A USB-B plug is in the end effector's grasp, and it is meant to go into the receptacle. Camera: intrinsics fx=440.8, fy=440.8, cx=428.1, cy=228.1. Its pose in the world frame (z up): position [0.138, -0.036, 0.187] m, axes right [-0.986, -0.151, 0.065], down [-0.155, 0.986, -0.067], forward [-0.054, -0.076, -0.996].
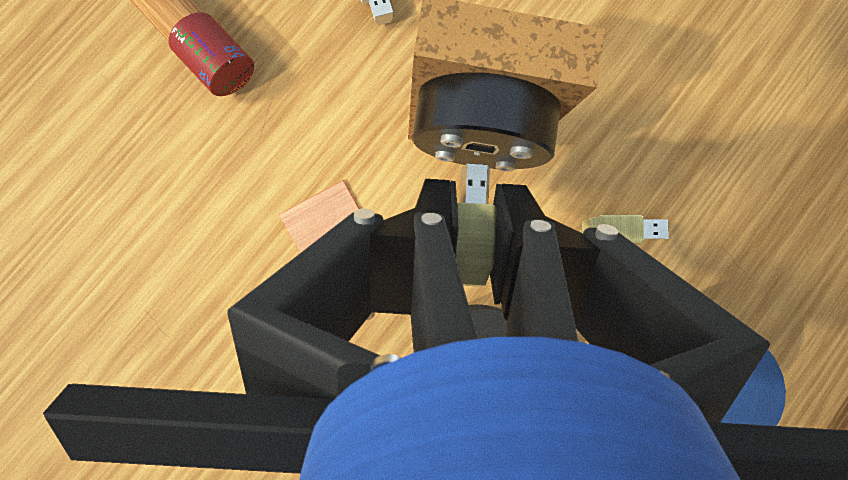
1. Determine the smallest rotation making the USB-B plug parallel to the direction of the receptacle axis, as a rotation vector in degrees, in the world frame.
[-6, 0, -4]
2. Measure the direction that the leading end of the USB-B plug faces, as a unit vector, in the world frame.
[0.08, -0.99, -0.10]
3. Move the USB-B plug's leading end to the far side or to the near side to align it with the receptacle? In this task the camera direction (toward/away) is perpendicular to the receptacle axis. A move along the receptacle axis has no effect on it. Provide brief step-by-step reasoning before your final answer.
Leading end at (475, 167), receptacle at (481, 147)
Gap along the axis ≈ 6.8 mm
Pushed straight in, it lands at (479, 144)
Its miss has a component of 2.8 px to the near side
Scale that way ≈ 0.94 px/mm
Offset = 2.8 / 0.94 = 3.0 mm
Answer: far side
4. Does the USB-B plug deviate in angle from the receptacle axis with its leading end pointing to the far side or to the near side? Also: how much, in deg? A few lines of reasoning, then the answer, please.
If it were straight, the USB-B plug would be seen about 77° from end-on
It's seen about 72° from end-on
Its back end leans 77 - 72 = 5° to the near side, so its leading end points to the far side
Answer: 5° to the far side
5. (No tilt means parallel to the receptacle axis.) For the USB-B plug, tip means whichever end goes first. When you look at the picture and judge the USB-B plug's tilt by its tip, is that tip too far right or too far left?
The tip is too far left.
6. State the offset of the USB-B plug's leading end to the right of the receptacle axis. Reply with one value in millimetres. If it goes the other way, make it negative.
-0.7
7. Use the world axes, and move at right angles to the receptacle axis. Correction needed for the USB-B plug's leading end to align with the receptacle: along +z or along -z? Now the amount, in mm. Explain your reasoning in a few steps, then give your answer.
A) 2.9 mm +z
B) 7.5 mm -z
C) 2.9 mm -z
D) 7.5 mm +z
Move right ≈ 0.7 mm, along [-0.99, 0.00, 0.14]
Move to the far side ≈ 3.0 mm, along [-0.14, 0.00, -0.99]
z: 0.7 × 0.14 + 3.0 × -0.99 = -2.9 mm
Answer: C
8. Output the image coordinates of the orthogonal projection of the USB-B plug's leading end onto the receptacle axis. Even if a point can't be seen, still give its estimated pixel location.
(477, 170)
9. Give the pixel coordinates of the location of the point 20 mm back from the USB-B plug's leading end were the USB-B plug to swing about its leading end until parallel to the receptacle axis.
(465, 235)
